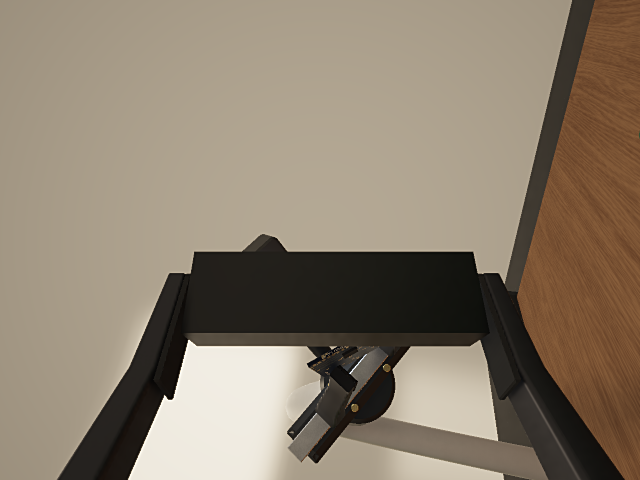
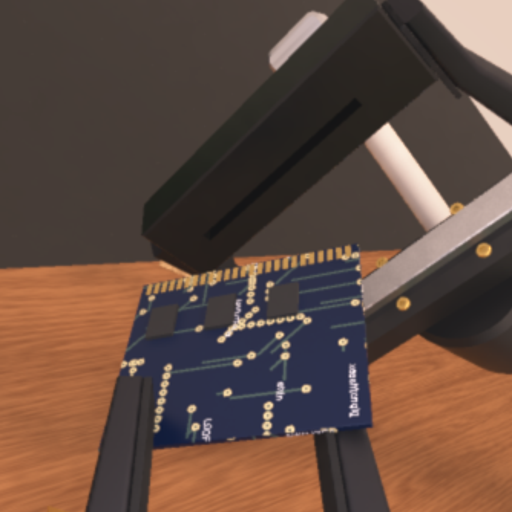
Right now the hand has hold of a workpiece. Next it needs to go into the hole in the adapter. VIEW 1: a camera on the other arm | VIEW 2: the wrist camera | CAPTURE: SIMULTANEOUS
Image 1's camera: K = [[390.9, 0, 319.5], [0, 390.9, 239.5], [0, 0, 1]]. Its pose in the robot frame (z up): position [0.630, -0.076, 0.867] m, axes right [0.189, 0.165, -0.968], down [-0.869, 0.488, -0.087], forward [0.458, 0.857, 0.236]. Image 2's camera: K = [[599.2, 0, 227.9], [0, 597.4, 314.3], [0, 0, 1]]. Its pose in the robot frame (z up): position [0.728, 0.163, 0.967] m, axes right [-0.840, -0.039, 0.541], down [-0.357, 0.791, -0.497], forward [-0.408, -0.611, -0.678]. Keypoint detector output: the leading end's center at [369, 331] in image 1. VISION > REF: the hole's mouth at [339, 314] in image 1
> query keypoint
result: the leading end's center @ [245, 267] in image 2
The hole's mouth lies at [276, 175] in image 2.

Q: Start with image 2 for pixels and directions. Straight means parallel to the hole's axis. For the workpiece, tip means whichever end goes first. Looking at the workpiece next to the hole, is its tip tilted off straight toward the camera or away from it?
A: Its tip is tilted off toward the camera.

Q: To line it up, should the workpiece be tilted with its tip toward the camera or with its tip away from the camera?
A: Tilt it 2° with its tip away from the camera.

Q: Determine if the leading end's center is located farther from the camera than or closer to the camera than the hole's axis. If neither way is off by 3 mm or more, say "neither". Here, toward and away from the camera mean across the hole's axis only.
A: farther

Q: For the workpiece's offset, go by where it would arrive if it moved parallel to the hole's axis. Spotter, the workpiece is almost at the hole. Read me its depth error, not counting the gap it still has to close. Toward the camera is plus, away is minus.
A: -6 mm

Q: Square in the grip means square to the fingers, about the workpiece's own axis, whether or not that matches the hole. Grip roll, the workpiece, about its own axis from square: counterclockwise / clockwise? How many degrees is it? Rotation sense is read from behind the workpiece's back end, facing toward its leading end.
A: 21° counterclockwise

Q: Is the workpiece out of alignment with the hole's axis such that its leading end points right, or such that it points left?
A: right

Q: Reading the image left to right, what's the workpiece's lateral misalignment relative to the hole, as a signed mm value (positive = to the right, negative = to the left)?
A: -11 mm

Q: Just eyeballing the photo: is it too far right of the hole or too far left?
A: It's too far left.

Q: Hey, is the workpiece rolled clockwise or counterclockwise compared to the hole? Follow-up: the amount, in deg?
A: 27° clockwise
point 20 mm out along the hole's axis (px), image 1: [337, 330]
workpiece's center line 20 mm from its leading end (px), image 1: [370, 340]
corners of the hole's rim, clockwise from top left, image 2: [202, 235], [355, 97], [362, 105], [210, 240]
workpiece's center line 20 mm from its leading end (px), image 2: [238, 331]
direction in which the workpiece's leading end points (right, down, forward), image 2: [0.10, -0.73, 0.68]
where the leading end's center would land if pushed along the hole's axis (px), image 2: [238, 201]
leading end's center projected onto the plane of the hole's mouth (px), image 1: [378, 308]
